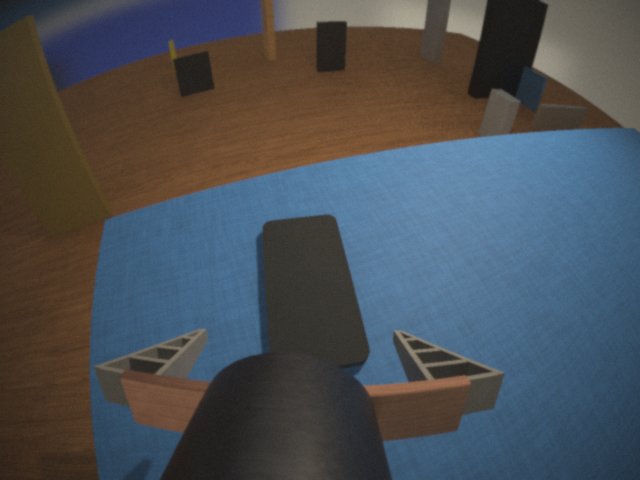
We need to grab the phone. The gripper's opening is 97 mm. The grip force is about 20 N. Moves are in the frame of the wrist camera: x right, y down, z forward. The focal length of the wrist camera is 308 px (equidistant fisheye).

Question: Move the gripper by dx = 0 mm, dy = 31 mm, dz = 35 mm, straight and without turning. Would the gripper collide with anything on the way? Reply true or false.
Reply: false

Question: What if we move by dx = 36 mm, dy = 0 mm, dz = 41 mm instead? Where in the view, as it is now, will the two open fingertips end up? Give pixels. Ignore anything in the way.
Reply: (283, 317) and (431, 314)

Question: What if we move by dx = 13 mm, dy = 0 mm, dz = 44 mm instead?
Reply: (248, 316) and (396, 315)

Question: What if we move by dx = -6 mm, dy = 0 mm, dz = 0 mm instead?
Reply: (197, 333) and (382, 336)

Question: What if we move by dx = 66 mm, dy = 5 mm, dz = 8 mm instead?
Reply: (332, 342) and (493, 330)

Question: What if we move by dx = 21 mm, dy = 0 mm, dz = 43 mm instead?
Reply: (260, 317) and (408, 315)

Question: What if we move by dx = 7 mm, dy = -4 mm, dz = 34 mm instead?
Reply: (236, 313) and (391, 313)

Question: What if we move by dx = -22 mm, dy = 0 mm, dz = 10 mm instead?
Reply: (177, 326) and (348, 331)

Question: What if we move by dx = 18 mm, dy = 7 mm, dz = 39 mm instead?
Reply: (254, 329) and (405, 327)
